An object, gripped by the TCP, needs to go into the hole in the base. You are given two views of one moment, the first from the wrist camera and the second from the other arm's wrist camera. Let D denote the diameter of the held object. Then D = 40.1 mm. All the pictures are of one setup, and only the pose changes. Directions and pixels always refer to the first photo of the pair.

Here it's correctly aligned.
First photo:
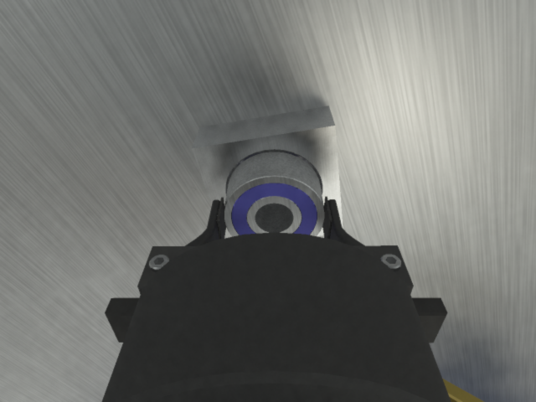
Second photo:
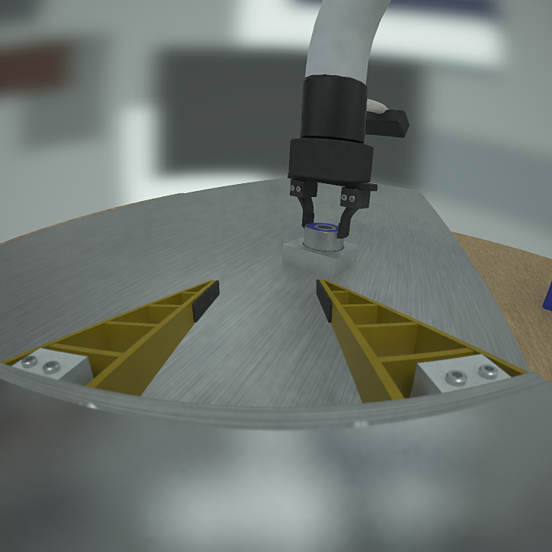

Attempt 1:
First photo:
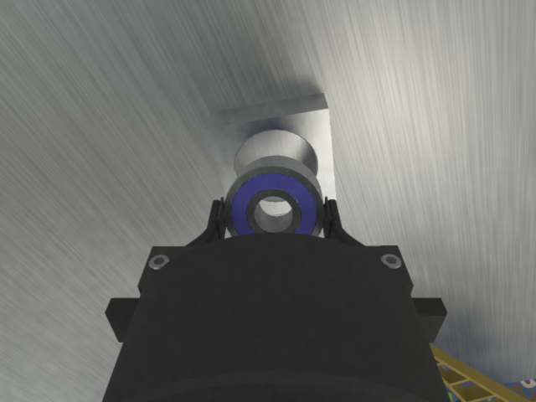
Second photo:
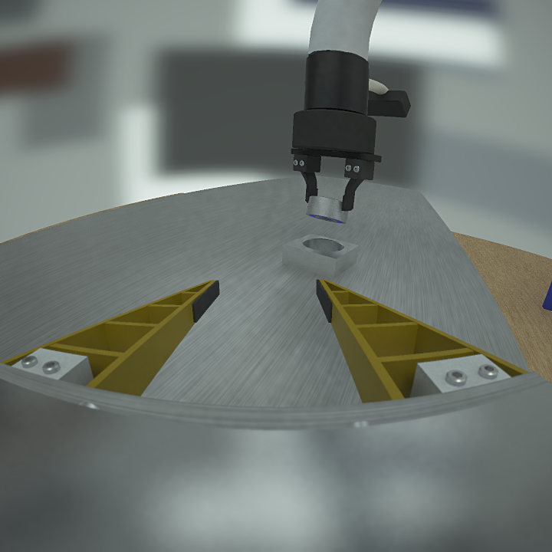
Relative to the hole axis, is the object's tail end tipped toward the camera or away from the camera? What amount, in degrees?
toward, 18 deg
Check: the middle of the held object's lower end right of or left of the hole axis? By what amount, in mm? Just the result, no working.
0 mm
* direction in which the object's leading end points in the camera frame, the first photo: [0.09, -0.33, 0.94]
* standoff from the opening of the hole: 26 mm

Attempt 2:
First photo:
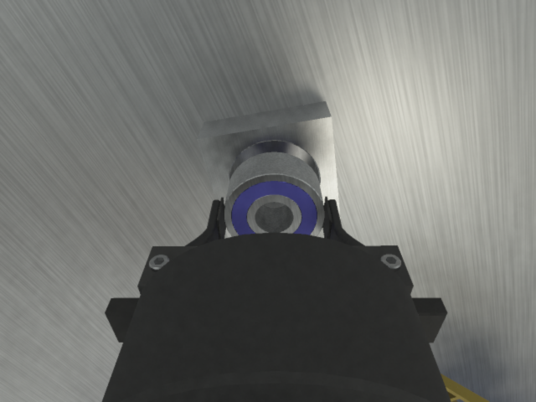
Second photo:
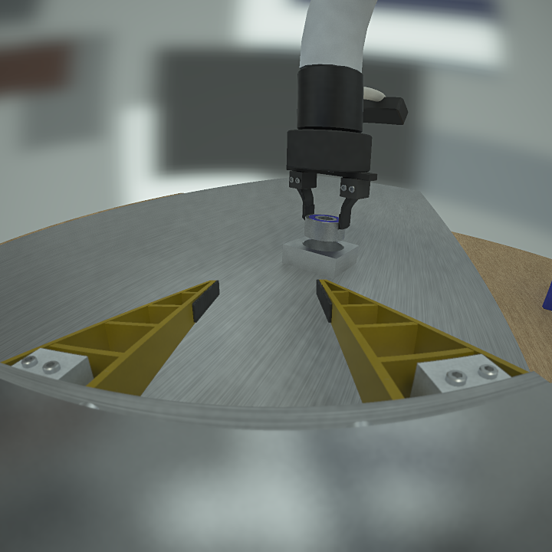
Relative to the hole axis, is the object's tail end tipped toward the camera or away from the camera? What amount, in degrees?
0 deg
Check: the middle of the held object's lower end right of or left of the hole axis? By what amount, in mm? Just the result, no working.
0 mm
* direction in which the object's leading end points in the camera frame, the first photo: [0.01, -0.56, 0.83]
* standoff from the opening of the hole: 9 mm

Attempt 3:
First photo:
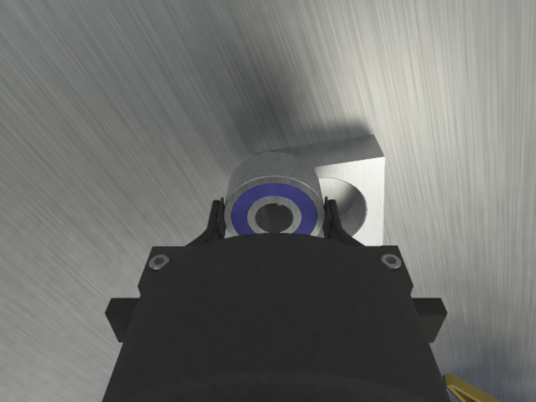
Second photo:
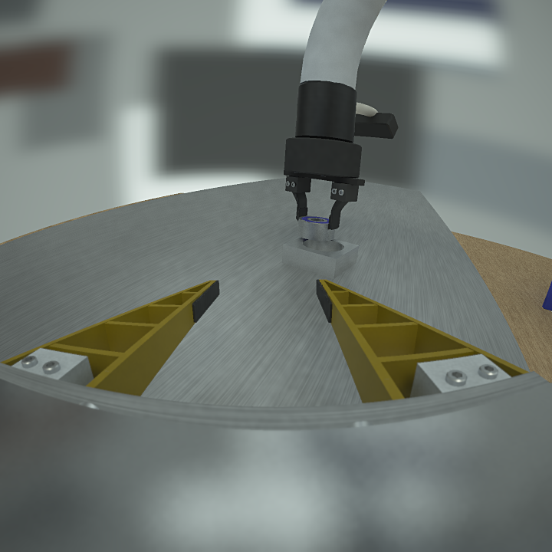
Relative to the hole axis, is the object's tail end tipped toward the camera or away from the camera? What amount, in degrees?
toward, 1 deg
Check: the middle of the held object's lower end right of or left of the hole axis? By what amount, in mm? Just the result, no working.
left, 20 mm
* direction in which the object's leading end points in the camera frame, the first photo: [0.01, -0.60, 0.80]
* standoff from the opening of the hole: 1 mm
